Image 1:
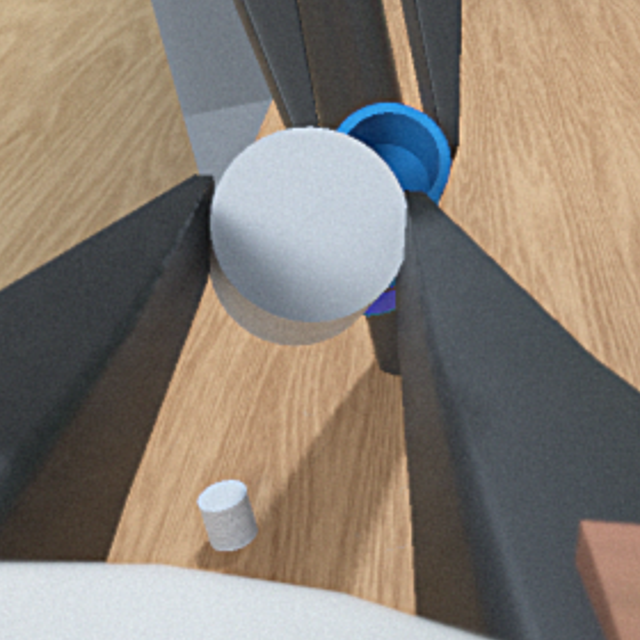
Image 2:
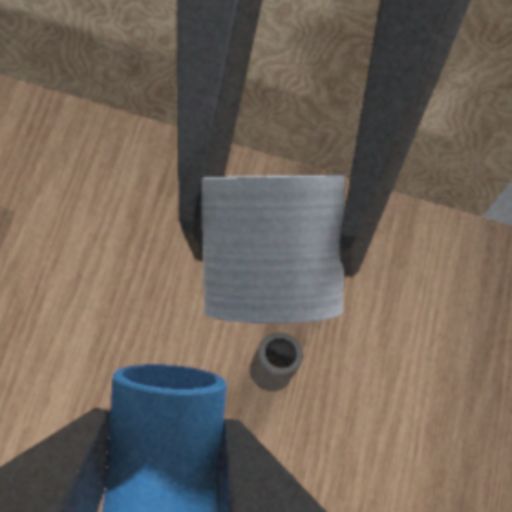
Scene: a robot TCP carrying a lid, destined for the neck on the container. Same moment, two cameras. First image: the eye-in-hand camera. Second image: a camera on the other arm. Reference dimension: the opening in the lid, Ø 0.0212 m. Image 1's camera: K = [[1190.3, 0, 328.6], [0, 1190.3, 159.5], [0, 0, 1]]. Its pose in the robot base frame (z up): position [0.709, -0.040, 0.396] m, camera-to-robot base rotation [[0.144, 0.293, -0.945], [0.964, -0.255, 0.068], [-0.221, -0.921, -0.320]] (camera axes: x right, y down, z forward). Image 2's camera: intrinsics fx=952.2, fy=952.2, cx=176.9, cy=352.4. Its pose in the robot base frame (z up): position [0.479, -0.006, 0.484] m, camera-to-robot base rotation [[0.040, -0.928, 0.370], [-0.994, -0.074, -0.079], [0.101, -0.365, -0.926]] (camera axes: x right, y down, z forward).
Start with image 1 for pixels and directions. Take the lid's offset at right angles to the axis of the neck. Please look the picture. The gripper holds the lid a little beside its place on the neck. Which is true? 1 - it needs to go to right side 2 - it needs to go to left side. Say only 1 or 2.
1

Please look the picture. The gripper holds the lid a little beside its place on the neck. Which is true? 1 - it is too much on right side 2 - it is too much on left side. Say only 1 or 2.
2

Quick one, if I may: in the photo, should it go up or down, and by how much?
Up, 18 mm

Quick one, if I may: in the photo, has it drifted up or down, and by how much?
Down, 18 mm

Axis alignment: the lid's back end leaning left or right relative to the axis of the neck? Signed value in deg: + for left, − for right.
-6

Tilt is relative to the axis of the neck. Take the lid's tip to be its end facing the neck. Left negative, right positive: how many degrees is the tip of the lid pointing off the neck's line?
-6°
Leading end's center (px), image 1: (294, 259)
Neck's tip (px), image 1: (389, 160)
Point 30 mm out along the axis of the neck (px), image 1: (403, 97)
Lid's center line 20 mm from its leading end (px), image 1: (307, 229)
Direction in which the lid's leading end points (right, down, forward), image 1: [-0.11, 0.27, 0.96]
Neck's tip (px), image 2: (169, 377)
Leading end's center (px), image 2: (272, 312)
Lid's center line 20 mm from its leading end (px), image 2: (272, 201)
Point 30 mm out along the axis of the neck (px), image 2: (183, 197)
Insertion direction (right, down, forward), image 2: [-0.07, 0.97, 0.21]
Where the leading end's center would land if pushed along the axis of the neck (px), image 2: (267, 365)
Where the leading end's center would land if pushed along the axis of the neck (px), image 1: (296, 272)

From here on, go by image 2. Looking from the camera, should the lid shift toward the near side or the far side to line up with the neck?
Near side

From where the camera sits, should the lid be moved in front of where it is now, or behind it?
in front
